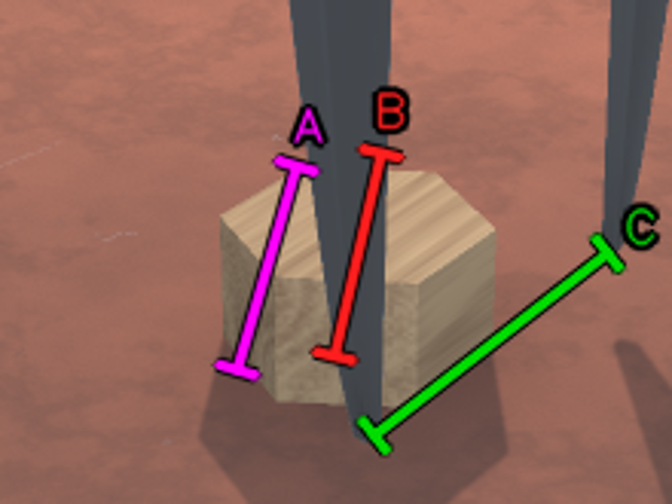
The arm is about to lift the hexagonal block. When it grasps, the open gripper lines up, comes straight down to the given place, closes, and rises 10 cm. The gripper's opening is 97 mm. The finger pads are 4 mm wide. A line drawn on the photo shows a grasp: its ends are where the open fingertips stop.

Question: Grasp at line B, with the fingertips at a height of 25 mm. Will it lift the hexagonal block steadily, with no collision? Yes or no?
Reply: Yes
